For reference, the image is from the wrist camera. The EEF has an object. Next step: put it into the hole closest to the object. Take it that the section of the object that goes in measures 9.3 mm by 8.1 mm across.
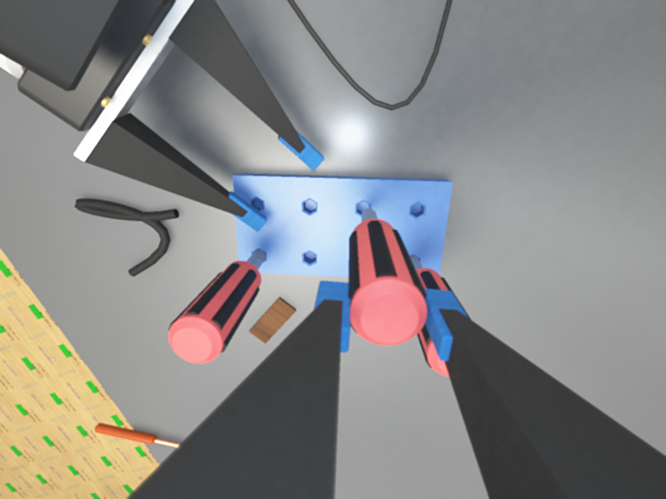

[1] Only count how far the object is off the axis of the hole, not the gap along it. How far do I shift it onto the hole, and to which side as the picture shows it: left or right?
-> 2.5 mm to the left
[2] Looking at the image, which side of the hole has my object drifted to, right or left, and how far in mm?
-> Right, 2.5 mm
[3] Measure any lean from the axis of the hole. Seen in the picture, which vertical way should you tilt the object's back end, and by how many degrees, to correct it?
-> Up, 2°
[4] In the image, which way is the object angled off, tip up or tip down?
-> Tip up
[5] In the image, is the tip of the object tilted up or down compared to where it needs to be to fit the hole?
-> up
